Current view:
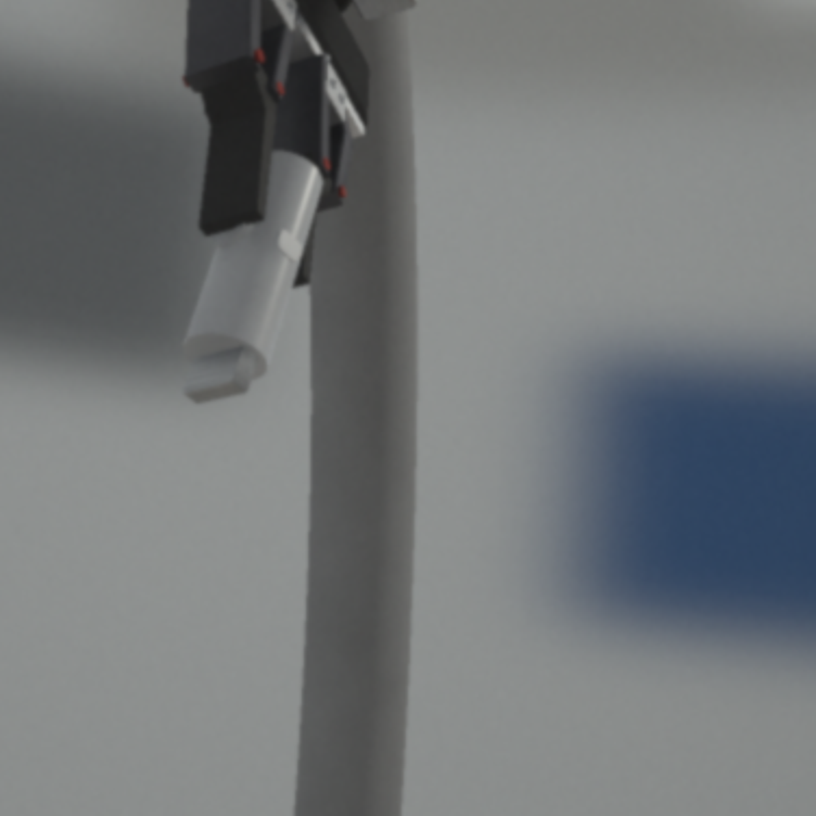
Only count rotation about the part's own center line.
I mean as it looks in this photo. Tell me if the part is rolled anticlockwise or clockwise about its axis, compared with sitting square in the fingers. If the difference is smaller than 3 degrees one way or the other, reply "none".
anticlockwise

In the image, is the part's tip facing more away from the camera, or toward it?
toward

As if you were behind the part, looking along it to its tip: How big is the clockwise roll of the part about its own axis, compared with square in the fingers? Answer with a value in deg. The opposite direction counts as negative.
+14.1

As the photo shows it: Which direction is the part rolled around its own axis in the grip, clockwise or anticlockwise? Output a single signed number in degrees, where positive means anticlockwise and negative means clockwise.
+14.1

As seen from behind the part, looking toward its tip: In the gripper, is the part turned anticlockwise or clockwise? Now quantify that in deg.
clockwise, 14.1 degrees
